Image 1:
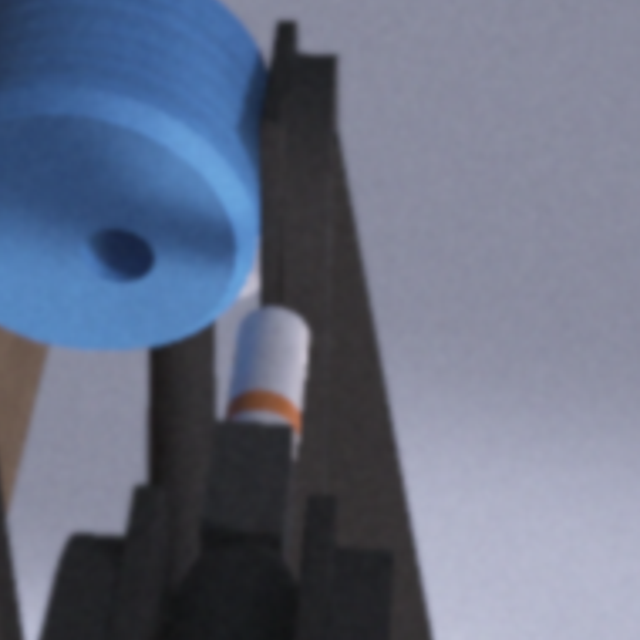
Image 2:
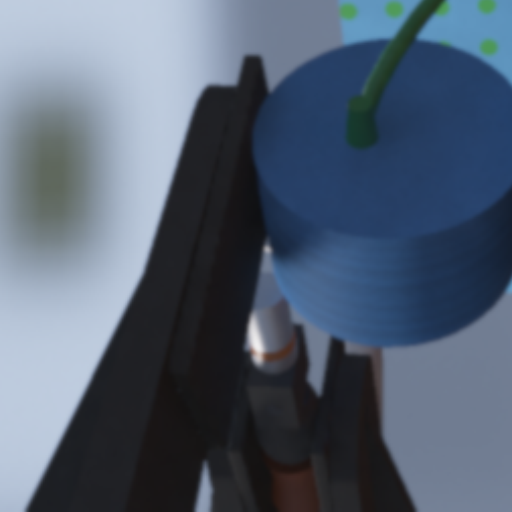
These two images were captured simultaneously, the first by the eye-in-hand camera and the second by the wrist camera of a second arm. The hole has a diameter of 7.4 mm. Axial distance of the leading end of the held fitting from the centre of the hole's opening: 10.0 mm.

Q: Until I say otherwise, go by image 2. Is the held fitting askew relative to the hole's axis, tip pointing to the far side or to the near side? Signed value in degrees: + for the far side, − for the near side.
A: 0

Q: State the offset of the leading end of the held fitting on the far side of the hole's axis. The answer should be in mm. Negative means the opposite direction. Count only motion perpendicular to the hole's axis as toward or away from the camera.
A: +5

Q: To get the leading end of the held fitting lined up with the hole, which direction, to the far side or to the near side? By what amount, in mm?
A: Near side, 5 mm

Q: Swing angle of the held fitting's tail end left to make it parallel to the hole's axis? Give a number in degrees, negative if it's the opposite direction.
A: +1

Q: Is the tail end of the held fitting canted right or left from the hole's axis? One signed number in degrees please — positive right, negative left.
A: +1

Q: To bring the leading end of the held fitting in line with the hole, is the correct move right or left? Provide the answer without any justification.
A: Right

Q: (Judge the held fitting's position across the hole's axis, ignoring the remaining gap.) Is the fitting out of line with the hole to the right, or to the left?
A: left
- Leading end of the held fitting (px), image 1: (273, 331)
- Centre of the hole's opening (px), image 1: (118, 256)
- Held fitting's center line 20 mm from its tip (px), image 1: (253, 488)
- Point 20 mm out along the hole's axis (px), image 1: (88, 400)
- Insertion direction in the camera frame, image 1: [0.02, -0.73, 0.68]
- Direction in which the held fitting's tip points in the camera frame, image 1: [0.04, -0.73, 0.68]
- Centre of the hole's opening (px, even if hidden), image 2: (370, 255)
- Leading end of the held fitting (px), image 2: (262, 290)
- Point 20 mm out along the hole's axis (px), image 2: (375, 335)
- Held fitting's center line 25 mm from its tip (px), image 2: (281, 380)
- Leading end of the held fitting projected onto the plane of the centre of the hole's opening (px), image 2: (255, 248)
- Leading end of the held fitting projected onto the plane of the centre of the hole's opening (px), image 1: (280, 262)

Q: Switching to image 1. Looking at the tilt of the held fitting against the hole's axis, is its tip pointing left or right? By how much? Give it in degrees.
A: Right, 1 degree

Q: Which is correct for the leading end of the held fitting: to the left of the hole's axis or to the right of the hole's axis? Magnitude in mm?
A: Right, 16 mm

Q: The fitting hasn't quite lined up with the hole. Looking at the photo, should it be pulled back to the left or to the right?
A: It should be pulled back to the left.
